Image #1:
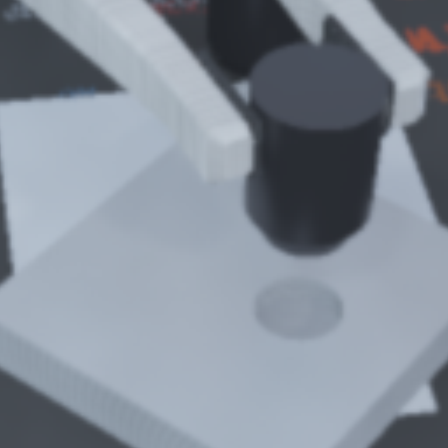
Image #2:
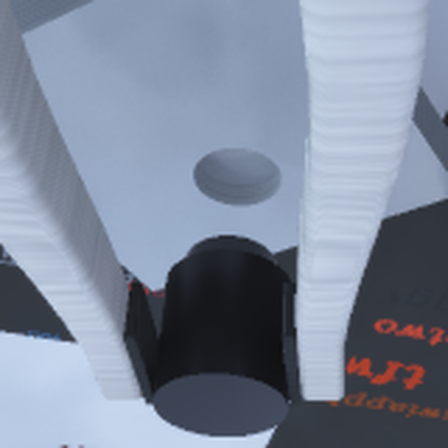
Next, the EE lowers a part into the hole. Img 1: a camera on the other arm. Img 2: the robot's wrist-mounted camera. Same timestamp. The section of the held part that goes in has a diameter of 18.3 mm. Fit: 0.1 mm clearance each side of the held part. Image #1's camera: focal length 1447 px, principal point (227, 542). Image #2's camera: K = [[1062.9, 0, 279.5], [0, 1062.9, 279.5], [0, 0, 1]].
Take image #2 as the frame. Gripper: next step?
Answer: It's lined up and straight, so push it straight in.
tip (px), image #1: (305, 226)
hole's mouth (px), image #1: (298, 307)
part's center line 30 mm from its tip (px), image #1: (318, 95)
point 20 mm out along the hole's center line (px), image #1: (305, 232)
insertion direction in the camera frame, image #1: [-0.02, 0.59, 0.81]
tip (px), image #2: (231, 261)
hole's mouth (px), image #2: (237, 177)
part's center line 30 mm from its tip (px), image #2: (221, 396)
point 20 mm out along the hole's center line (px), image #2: (231, 255)
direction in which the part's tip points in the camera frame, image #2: [0.03, -0.82, 0.57]
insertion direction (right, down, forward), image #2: [0.03, -0.82, 0.57]
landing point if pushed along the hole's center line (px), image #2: (237, 178)
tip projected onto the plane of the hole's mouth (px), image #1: (298, 307)
